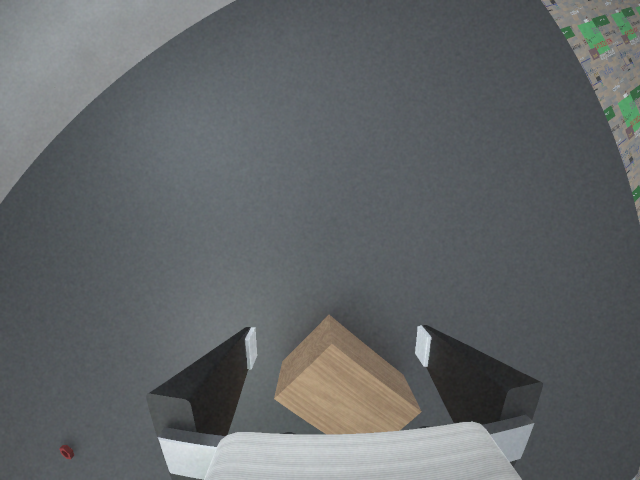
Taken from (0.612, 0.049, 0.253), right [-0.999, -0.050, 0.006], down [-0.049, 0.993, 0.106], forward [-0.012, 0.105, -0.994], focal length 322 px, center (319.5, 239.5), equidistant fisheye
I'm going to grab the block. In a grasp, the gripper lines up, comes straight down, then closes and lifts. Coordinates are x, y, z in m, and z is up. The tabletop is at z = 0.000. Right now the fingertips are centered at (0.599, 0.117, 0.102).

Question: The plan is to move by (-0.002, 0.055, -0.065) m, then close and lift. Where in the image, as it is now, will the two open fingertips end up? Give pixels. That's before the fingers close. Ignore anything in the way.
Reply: (275, 371) and (384, 370)

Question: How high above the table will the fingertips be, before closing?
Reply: 0.037 m

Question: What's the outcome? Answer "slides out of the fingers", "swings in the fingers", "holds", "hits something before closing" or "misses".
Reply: hits something before closing

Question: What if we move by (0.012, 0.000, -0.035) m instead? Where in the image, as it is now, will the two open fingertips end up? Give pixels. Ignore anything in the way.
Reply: (247, 317) and (381, 317)

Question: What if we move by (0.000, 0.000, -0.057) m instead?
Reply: (271, 307) and (392, 307)

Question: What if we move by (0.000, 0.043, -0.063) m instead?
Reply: (272, 359) and (384, 358)

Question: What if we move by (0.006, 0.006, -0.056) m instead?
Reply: (262, 315) and (383, 315)

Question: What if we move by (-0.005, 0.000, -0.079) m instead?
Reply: (282, 298) and (392, 298)

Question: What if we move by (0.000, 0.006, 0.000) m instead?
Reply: (256, 352) and (414, 350)

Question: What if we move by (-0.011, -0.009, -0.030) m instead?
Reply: (284, 308) and (421, 306)

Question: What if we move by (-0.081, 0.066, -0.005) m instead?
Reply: (393, 436) and (507, 417)
